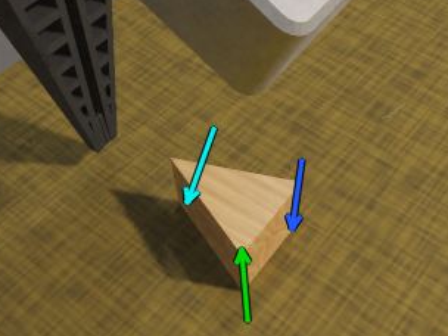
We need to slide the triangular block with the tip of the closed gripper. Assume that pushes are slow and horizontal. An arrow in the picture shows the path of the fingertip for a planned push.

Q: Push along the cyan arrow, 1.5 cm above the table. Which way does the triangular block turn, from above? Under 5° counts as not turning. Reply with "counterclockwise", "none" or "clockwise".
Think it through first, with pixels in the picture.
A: The push goes from (214, 128) to (187, 201).
In the picture, it goes mostly down.
The center of mass is at (238, 218).
The push's line passes left of the center of mass.
Pushing down, left of the center of mass, turns it counterclockwise.
Answer: counterclockwise
